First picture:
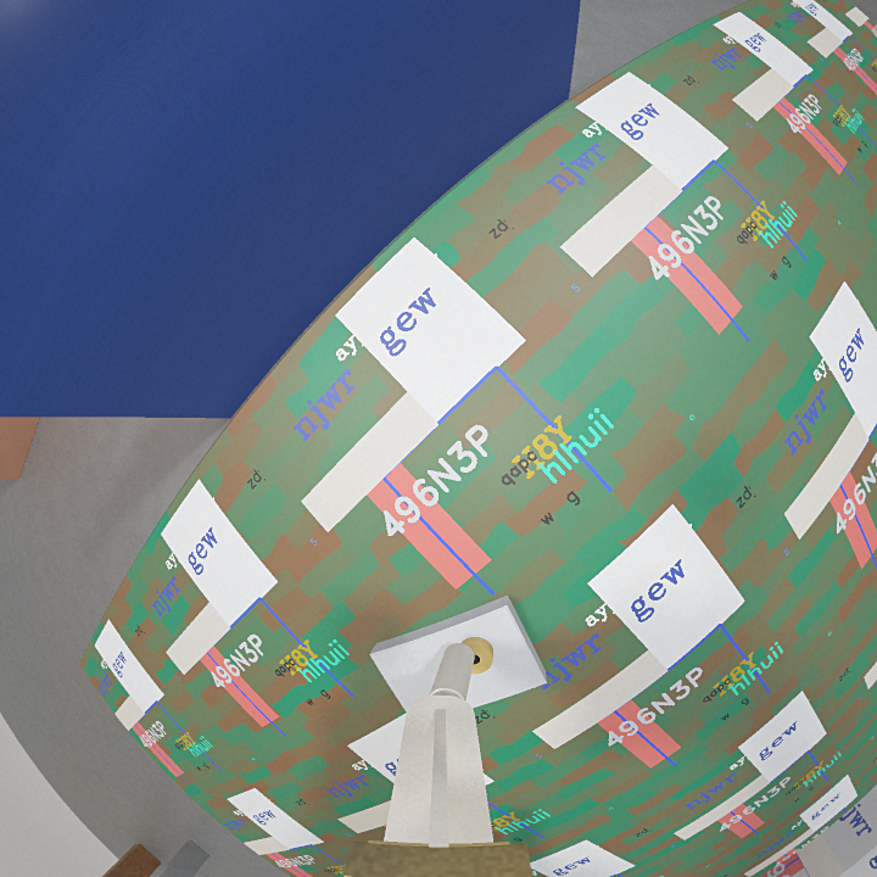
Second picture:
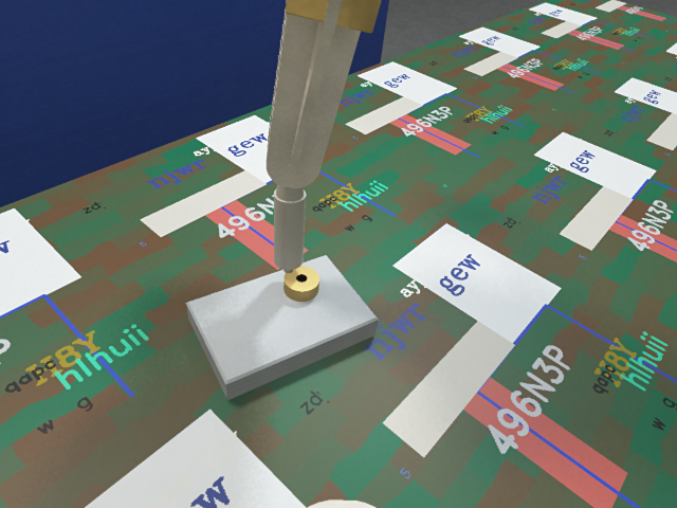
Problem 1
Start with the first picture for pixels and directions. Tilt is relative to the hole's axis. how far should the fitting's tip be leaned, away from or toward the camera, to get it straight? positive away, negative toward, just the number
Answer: -2.7°
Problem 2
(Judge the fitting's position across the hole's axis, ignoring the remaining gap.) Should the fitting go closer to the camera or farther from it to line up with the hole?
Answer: Farther
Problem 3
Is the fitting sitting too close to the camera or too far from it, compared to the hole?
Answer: Too close
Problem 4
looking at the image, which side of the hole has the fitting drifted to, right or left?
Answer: left
